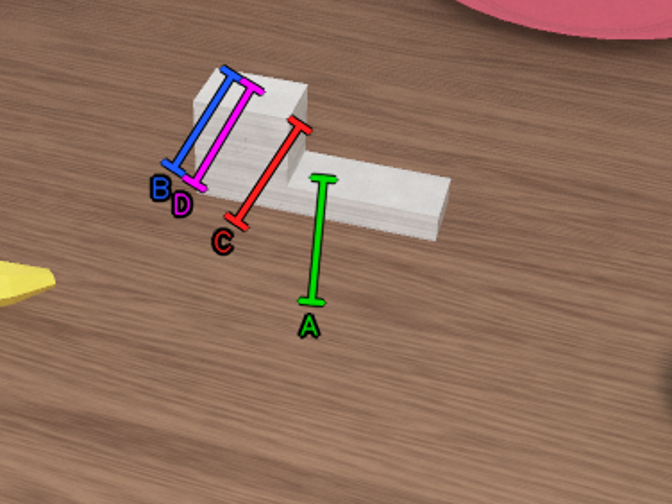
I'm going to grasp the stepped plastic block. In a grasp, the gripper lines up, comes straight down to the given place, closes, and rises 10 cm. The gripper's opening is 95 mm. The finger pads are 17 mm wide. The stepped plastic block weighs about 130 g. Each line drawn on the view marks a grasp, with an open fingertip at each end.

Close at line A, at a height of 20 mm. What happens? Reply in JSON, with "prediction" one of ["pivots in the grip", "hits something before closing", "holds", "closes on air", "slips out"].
{"prediction": "closes on air"}
